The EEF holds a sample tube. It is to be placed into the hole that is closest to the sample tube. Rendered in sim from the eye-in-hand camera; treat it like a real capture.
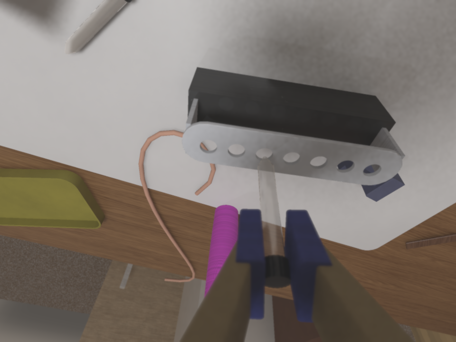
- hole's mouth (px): (264, 154)
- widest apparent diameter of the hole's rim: 17 px
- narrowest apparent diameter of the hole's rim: 13 px
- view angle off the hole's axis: 41°
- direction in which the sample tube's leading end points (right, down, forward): [0.04, -0.69, 0.72]
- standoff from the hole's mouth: 7 mm
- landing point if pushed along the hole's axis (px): (264, 150)
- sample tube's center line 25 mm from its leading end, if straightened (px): (266, 187)
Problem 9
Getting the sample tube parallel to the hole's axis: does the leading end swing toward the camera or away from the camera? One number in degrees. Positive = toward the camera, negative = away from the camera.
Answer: 0
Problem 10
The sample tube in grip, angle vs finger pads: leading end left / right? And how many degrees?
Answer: 1° left
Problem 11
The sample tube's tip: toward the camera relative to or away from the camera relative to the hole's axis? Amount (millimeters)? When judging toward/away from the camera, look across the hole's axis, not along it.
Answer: 3 mm toward
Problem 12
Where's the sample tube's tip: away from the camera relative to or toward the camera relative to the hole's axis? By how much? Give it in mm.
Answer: 3 mm toward
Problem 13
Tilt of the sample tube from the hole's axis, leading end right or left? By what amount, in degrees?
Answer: 1° left
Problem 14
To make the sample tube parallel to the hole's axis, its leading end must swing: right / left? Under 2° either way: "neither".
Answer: neither
